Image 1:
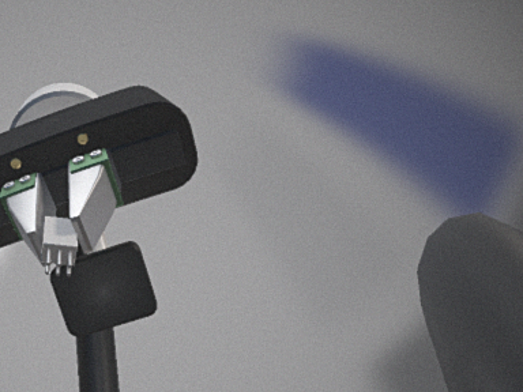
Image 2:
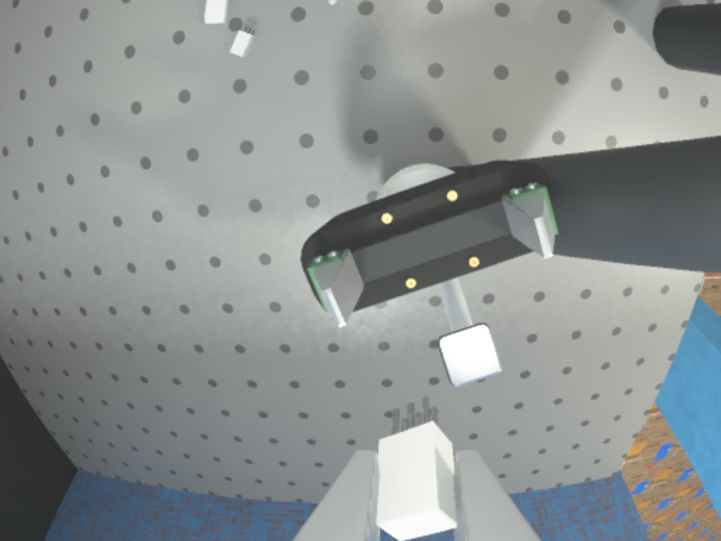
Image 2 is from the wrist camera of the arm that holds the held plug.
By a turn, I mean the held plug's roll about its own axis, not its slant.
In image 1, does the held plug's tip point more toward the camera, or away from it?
Toward
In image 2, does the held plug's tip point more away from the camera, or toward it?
Away
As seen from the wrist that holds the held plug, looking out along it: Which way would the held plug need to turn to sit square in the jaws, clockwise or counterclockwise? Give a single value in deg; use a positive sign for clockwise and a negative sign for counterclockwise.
29
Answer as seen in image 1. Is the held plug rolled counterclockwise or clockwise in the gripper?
Clockwise
